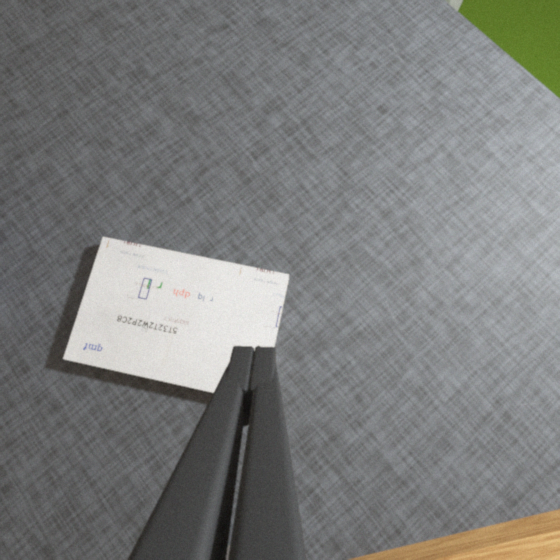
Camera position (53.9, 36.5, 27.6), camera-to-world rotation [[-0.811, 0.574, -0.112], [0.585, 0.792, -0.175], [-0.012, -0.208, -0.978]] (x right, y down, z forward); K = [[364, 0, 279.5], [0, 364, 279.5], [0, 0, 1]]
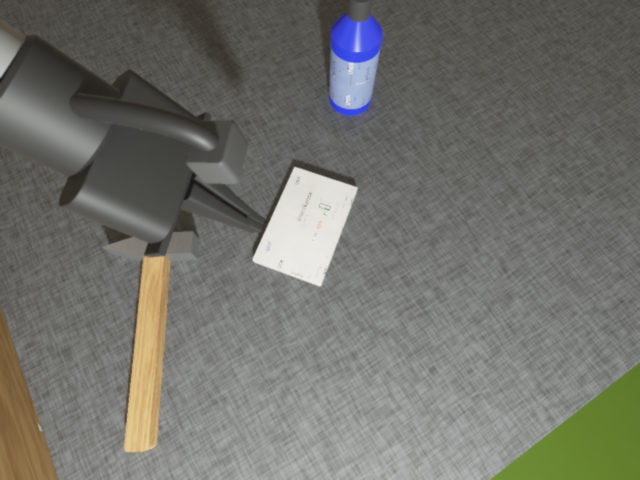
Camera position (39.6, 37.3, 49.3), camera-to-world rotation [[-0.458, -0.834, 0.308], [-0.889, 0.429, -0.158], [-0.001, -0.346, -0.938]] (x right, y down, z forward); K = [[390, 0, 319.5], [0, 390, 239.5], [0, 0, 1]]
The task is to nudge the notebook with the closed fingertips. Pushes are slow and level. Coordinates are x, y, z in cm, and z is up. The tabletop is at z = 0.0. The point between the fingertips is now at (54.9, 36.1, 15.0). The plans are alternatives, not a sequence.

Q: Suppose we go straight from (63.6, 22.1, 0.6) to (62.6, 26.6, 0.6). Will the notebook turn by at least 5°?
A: Yes

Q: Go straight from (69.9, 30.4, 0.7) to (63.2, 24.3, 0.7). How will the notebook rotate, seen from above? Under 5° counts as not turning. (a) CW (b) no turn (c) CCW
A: a

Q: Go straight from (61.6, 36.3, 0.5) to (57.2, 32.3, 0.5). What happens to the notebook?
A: It slides, and turns counterclockwise by about 20° (seen from above).
